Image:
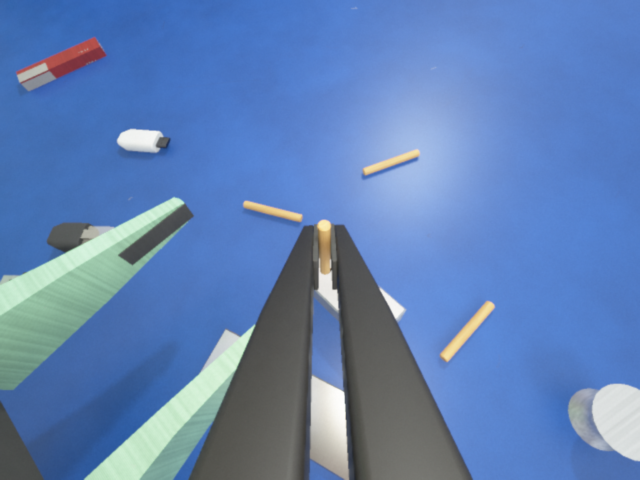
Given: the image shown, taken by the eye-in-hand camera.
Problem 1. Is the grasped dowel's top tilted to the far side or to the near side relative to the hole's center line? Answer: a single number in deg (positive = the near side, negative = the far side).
-4

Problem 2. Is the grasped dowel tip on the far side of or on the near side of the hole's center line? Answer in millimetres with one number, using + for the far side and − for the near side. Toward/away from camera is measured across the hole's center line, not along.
-4.6

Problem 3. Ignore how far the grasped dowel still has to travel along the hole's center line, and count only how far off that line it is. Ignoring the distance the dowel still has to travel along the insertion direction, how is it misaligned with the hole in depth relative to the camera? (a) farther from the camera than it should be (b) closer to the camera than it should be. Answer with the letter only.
b
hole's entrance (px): [325, 269]
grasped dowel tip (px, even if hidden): [325, 270]
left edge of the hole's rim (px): [320, 270]
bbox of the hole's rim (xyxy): [320, 264, 331, 274]
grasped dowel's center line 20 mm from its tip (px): [324, 246]
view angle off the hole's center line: 21°
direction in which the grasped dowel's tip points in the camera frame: [0.02, 0.50, 0.86]
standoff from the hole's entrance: 11.4 mm
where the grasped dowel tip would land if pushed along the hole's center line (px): [326, 279]
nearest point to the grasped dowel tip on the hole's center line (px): [323, 260]
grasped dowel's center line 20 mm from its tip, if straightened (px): [320, 250]
